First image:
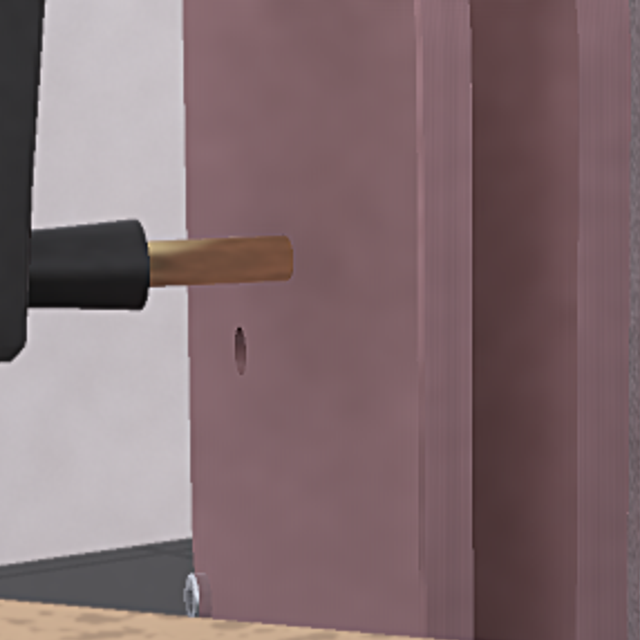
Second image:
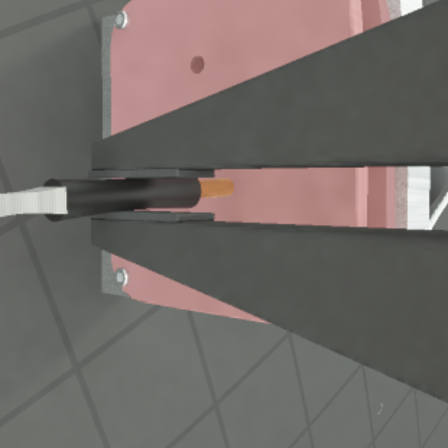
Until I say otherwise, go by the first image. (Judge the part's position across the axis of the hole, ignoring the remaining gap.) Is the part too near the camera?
Yes
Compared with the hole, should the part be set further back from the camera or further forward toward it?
Further back
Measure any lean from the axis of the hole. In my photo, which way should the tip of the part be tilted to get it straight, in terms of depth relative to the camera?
Toward the camera
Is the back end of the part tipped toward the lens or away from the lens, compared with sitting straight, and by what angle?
Toward the lens, 3°
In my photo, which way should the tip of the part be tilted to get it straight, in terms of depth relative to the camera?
Toward the camera
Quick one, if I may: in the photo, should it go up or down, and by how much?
Down, 7.4 mm
